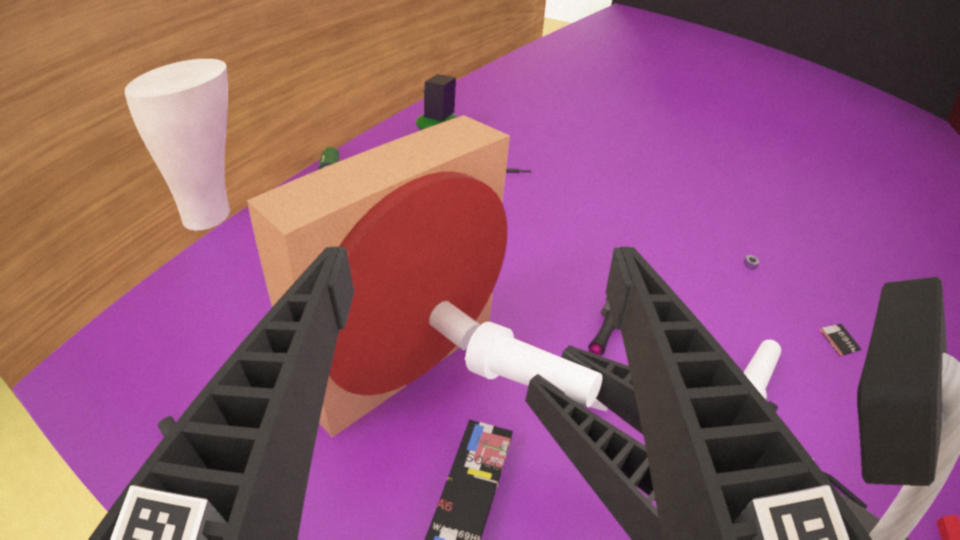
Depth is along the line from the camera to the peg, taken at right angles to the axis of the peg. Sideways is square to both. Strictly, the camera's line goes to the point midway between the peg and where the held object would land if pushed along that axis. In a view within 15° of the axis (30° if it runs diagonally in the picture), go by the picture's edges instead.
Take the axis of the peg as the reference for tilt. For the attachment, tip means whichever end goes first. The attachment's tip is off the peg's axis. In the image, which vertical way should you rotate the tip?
Up
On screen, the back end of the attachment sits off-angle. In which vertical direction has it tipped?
Up
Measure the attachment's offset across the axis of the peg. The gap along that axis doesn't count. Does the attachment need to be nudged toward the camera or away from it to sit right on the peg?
Away from it
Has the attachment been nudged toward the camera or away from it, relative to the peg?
Toward it
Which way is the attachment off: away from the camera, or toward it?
toward
